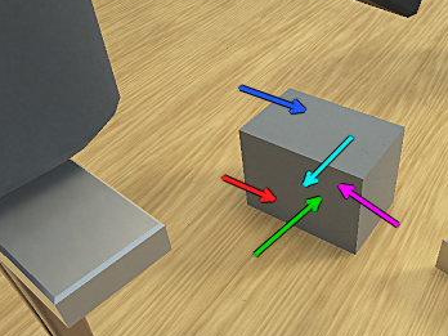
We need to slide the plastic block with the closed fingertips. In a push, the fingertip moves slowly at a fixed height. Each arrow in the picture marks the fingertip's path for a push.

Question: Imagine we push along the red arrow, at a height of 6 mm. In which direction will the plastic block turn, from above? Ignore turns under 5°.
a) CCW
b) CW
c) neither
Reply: a
